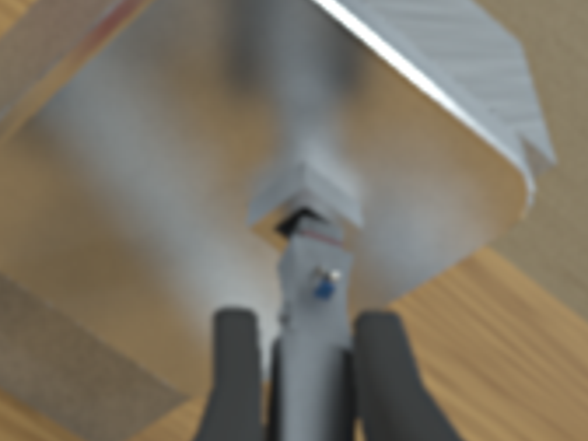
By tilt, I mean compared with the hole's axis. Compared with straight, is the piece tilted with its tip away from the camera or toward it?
It's tilted with its tip away from the camera.
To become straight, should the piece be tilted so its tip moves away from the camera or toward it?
It should be tilted so its tip moves toward the camera.
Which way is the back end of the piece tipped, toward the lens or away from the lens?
Toward the lens
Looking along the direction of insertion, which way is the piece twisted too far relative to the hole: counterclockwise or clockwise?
counterclockwise
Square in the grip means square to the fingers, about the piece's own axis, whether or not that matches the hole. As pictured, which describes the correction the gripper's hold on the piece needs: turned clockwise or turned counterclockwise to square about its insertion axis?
It needs to be turned counterclockwise.
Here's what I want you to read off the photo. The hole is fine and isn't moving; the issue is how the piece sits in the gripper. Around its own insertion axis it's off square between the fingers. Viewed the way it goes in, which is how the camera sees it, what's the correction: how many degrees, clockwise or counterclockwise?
19.8 degrees counterclockwise
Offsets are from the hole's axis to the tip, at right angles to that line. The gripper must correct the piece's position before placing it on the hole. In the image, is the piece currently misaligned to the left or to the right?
To the right
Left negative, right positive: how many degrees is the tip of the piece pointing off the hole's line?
2.5°
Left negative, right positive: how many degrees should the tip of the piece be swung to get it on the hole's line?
-2.5°
